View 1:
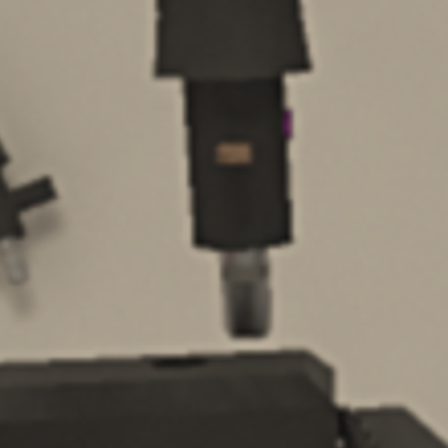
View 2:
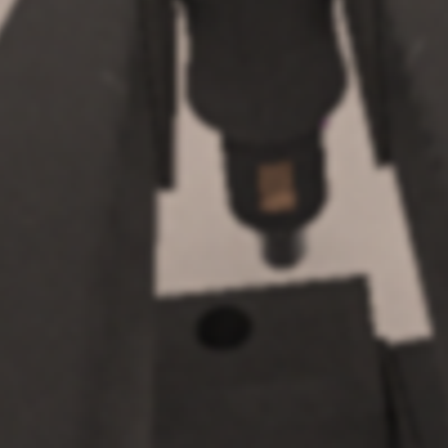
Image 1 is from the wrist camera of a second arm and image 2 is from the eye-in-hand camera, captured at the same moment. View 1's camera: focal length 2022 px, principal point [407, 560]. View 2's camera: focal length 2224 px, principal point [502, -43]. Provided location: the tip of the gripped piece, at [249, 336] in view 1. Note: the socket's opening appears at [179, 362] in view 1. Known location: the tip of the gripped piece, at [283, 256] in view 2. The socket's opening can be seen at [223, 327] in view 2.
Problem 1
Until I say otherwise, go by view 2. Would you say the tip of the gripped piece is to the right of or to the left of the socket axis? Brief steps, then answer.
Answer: Tip at [283, 256], socket at [223, 327]
Gap along the axis ≈ 0.6 mm
Pushed straight in, it lands at [284, 260]
Its miss has a component of 67.6 px to the right
Scale that way ≈ 11.95 px/mm
Offset = 67.6 / 11.95 = 5.7 mm
=> Right
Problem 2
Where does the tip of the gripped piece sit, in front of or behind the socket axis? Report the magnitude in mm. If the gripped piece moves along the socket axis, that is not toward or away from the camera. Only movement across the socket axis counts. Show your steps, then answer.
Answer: View 2: tip at [283, 256], socket at [223, 327]
View 1: tip at [249, 336], socket at [179, 362]
Let g be the gap along the axis, d the offset away from view 2's camera, and s the offset to the right in view 2
s ≈ 5.7 mm
In view 2 it looks 5.2 mm out along the axis: 0.61 g + 0.79 d - 0.02 s = 5.2
In view 1 it looks 1.8 mm out along the axis: 0.98 g + 0.2 d - 0.01 s = 1.8
Solving: g = 0.6 mm, d = 6.2 mm
=> Behind, 6.2 mm
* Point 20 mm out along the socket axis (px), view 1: [162, 112]
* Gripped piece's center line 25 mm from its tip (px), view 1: [230, 31]
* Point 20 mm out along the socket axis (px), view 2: [202, 168]
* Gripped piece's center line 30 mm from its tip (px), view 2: [259, 4]
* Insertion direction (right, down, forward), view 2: [0.00, 0.73, 0.68]
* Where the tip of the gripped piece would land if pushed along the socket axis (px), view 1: [249, 344]
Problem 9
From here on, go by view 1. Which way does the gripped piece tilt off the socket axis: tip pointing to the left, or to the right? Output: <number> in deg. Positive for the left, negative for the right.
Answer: 0
